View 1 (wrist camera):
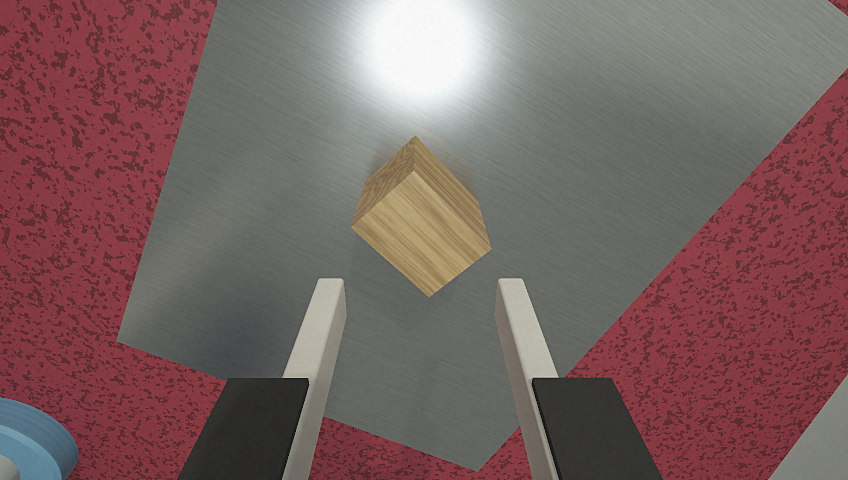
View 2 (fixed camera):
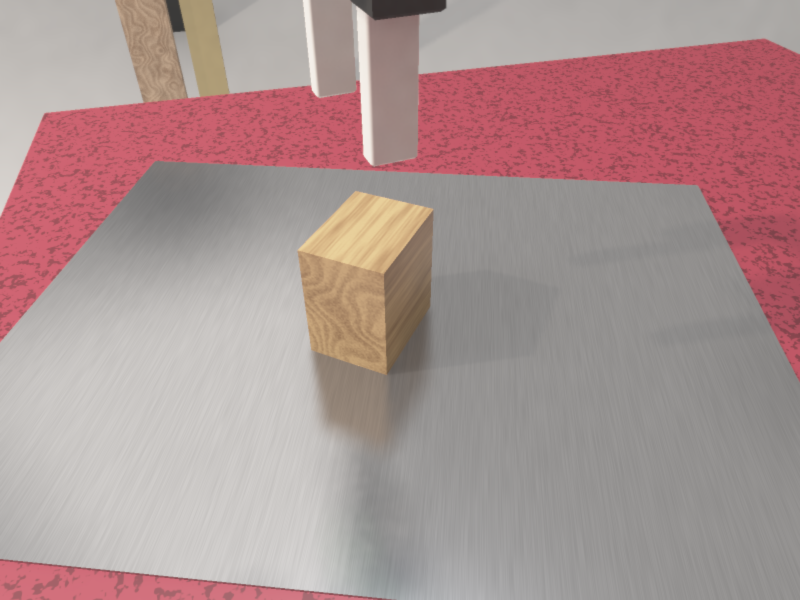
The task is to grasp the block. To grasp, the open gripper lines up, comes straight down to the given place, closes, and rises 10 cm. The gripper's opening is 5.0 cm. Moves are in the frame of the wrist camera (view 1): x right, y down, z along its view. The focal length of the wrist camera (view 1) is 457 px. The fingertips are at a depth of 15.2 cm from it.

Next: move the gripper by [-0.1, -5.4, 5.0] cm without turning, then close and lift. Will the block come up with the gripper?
No.

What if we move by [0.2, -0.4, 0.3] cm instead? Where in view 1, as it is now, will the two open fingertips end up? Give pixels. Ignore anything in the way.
[353, 285] and [499, 285]

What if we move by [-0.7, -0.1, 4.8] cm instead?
[348, 280] and [462, 281]
